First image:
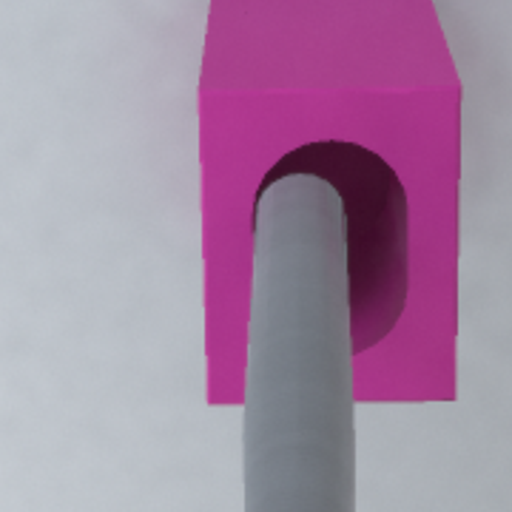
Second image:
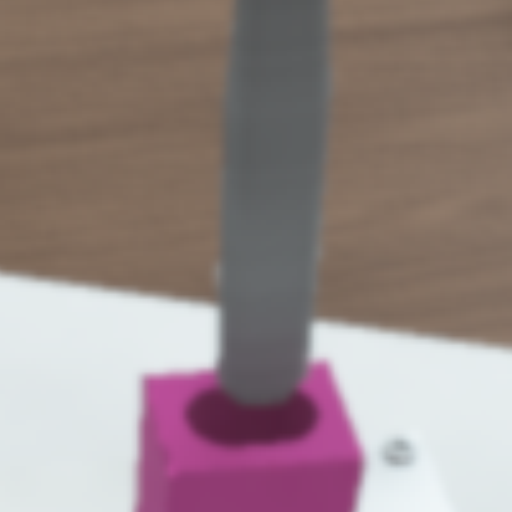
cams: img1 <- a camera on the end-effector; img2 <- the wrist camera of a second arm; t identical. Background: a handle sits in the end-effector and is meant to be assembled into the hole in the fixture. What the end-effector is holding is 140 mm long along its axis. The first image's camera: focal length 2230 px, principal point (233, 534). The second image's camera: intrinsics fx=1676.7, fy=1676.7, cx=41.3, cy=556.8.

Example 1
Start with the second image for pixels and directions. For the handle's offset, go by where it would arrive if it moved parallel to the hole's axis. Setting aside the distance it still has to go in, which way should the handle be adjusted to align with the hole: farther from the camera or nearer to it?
Nearer

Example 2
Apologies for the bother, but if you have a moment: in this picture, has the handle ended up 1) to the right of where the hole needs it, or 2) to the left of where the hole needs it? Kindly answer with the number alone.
1

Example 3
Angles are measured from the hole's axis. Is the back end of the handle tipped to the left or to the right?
left

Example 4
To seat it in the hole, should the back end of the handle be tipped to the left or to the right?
right
